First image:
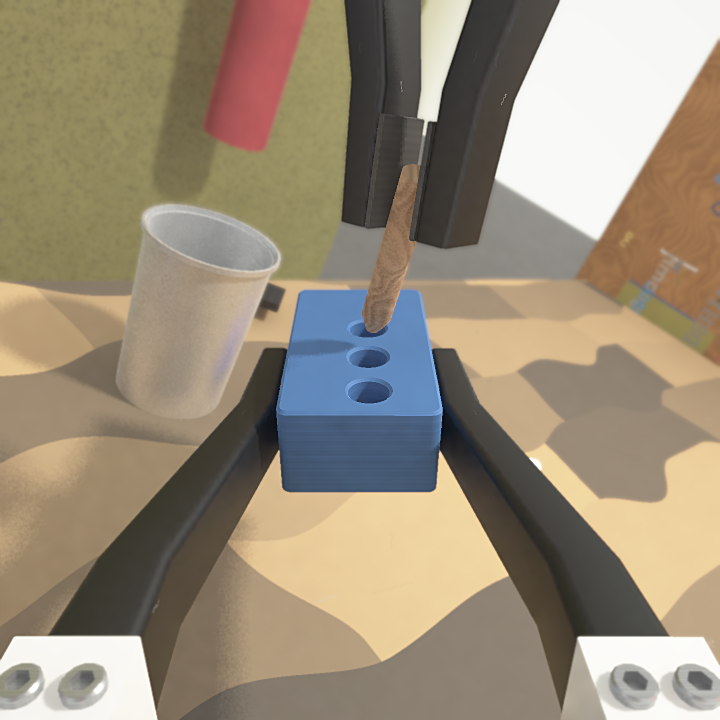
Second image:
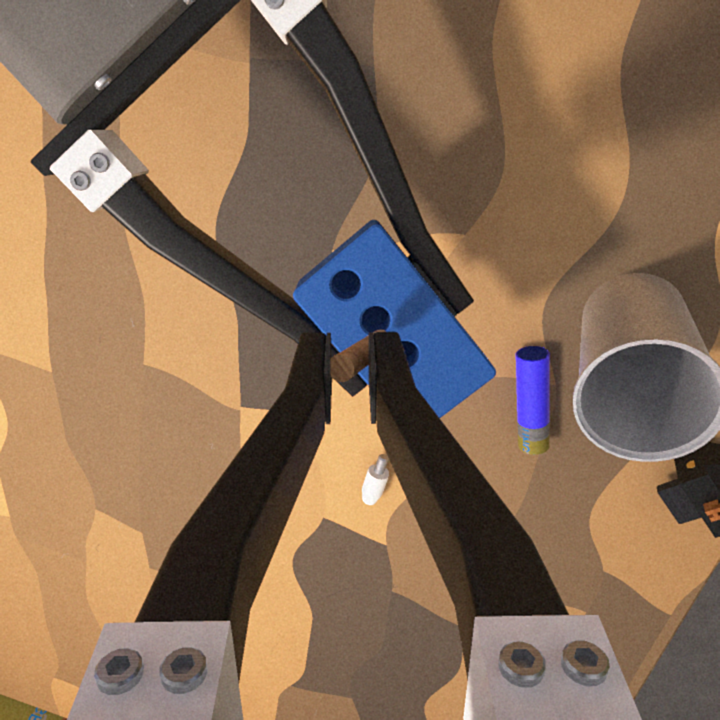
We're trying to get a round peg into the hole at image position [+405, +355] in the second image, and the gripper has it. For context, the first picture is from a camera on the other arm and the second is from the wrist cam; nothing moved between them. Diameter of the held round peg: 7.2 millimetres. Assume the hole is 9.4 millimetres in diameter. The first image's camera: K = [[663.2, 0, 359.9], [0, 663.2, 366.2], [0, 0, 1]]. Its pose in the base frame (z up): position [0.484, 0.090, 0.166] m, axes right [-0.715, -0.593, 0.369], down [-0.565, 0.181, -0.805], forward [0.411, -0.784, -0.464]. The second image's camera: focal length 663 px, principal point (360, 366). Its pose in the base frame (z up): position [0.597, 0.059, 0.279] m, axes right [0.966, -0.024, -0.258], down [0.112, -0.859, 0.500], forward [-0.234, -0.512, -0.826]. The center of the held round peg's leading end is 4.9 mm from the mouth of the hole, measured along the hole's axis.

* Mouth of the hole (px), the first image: (367, 327)
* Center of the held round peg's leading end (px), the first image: (372, 328)
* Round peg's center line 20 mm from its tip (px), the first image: (392, 264)
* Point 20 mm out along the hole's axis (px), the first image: (368, 256)
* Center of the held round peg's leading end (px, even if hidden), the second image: (384, 338)
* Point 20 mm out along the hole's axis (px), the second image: (410, 373)
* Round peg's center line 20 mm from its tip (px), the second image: (366, 351)
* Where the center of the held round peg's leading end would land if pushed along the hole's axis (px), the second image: (383, 335)
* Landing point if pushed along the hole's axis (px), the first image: (372, 345)
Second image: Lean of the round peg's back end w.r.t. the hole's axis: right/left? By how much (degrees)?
17° left
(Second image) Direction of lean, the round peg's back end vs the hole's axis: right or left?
Left
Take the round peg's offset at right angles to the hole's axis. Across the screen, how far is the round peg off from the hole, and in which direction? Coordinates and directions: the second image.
5.0 mm to the left
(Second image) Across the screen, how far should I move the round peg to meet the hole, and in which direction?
5.0 mm to the right
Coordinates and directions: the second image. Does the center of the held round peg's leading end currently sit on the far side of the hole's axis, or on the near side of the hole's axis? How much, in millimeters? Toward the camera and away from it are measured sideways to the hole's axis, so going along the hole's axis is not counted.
8.4 mm to the near side
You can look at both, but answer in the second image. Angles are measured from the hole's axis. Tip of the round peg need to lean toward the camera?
Yes
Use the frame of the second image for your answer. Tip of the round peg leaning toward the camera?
No
